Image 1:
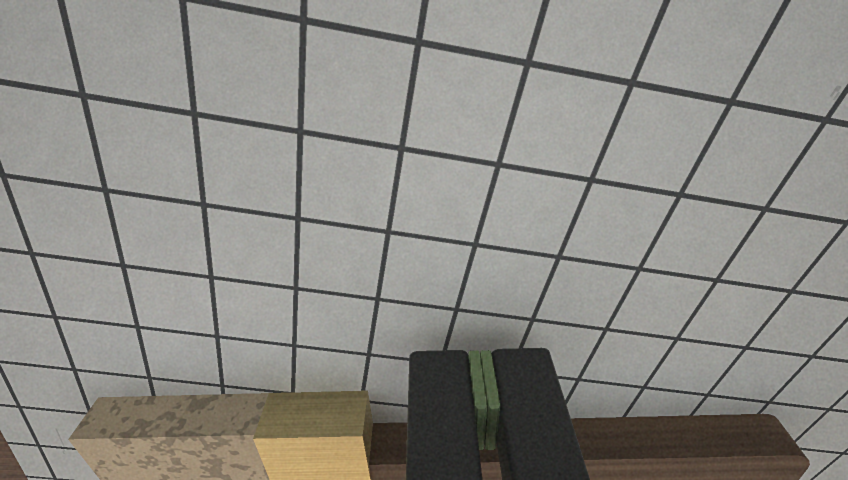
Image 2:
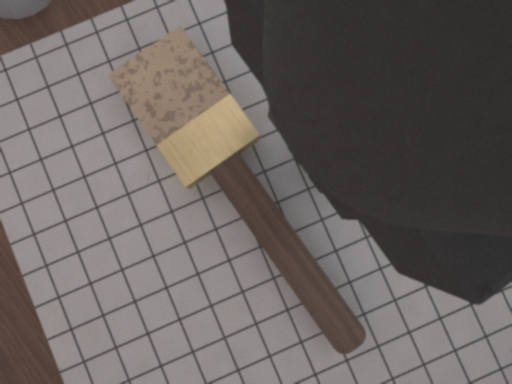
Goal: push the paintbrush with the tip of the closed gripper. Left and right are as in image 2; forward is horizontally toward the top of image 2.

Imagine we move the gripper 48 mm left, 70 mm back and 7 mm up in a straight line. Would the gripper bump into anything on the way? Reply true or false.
true
